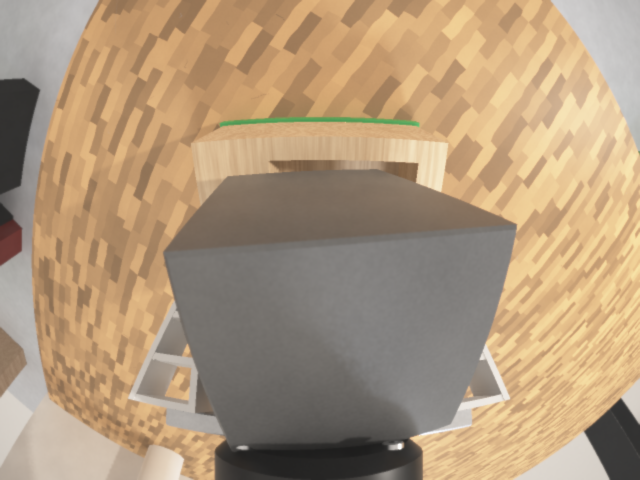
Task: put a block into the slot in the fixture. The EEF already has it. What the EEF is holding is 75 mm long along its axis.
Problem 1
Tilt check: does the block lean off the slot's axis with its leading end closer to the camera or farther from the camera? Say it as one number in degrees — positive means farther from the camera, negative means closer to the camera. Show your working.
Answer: Leading end at [306, 242]
50 mm back along its center line: [333, 311]
If it were straight, that would be at [299, 337]
The difference has a component of 20.9 px closer to the camera
At about 2.56 px/mm, that's 20.9 / 2.56 = 8.2 mm
Its back end leans asin(8.2 / 50) = 9° that way, so its leading end points farther from the camera
Answer: 9
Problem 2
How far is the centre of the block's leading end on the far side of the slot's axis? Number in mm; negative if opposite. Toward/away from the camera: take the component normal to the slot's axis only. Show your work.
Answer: Leading end at [306, 242], slot at [342, 228]
Gap along the axis ≈ 12.7 mm
Pushed straight in, it lands at [307, 227]
Its miss has a component of 1.3 px closer to the camera
Scale that way ≈ 1.98 px/mm
Offset = 1.3 / 1.98 = 0.7 mm
Answer: -0.7
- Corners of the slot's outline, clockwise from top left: [268, 160], [418, 162], [399, 281], [278, 282]
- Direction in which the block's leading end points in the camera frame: [-0.18, -0.34, 0.92]
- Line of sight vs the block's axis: 22°
